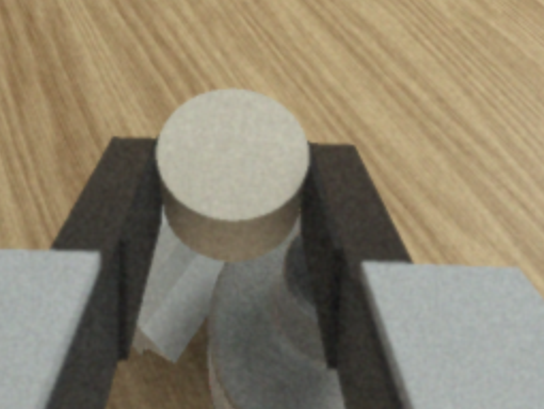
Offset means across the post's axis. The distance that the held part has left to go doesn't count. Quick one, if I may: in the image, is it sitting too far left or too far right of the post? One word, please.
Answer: left
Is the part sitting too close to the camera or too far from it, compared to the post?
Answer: Too far
